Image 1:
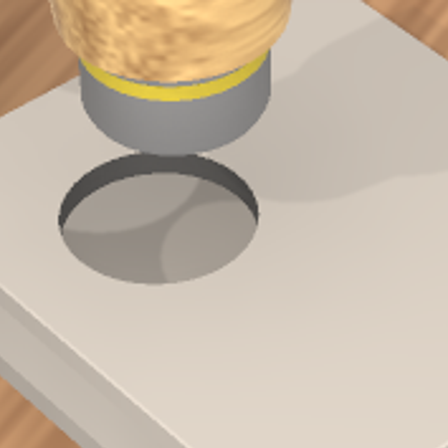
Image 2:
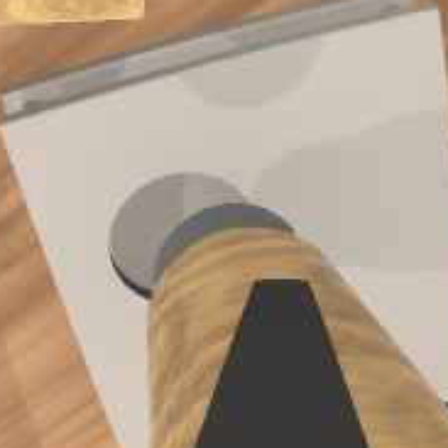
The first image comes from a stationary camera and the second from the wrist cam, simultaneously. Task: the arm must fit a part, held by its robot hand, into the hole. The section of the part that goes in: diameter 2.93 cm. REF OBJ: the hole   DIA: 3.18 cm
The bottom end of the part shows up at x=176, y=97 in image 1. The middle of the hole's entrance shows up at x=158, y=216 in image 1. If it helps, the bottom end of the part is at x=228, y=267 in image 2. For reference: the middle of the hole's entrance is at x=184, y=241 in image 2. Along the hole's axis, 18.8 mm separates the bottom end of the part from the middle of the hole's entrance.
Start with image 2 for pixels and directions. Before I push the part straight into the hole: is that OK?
Not yet. Move the part 6.6 mm left and 2.1 mm farther from the camera. Then guide it straight in.
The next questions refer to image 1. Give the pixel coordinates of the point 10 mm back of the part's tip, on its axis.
x=173, y=44
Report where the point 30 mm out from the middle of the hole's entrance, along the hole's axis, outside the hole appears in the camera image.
x=150, y=63
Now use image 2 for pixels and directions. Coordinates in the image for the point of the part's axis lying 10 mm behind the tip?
x=238, y=295
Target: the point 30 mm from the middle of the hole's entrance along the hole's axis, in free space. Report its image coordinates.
x=208, y=319
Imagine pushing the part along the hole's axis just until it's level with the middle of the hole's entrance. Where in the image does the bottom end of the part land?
x=211, y=222
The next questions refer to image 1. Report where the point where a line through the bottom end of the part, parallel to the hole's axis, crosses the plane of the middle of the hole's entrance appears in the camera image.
x=180, y=190
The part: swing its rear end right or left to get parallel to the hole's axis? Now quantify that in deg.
0°
